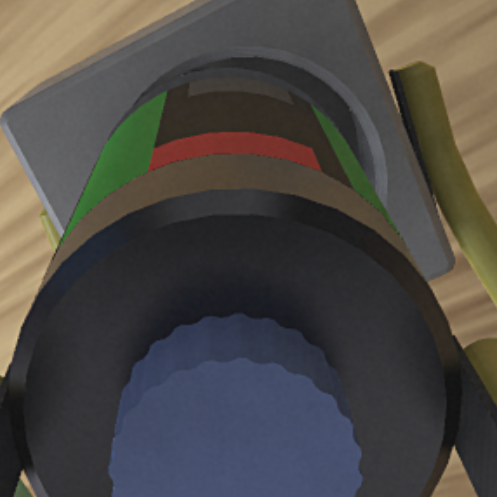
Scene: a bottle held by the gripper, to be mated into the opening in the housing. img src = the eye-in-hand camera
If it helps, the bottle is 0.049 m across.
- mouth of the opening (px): [244, 196]
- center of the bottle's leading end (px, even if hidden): [223, 205]
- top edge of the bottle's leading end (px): [227, 78]
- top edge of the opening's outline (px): [249, 58]
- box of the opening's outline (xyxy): [114, 58, 376, 320]
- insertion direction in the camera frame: [0.07, -0.44, 0.89]
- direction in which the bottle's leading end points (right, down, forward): [0.05, -0.45, 0.89]
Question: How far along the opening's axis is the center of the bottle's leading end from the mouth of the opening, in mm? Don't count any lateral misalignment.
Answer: Can't tell exactly from nearly end-on: probably 0 to 22 mm. A side view would help.
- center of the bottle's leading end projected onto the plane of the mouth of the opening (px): [224, 193]
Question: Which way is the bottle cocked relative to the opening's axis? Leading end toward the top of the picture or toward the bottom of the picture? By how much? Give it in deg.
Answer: 0.7° up
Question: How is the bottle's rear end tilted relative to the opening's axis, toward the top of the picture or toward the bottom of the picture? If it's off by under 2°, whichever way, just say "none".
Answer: none
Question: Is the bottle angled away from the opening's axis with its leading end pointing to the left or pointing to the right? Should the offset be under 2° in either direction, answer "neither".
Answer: neither
